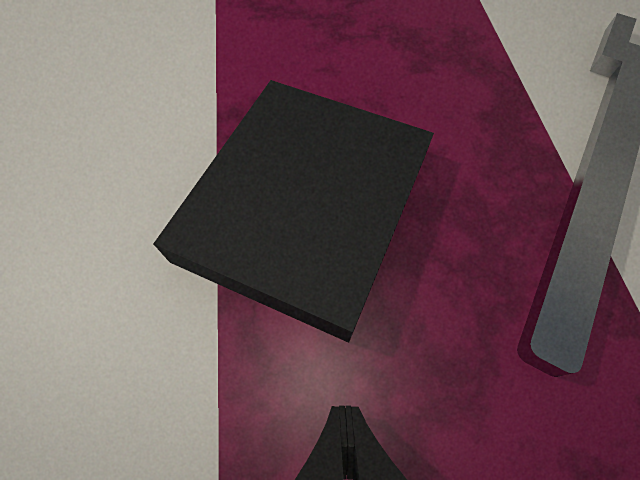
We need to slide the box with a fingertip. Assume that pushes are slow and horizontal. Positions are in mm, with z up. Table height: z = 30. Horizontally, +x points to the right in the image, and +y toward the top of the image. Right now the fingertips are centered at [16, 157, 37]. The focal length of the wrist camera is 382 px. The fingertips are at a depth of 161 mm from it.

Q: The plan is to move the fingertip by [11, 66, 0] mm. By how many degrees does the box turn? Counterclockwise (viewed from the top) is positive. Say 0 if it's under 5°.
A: 12

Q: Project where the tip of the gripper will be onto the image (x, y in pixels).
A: [363, 274]

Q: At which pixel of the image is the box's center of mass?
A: [305, 196]
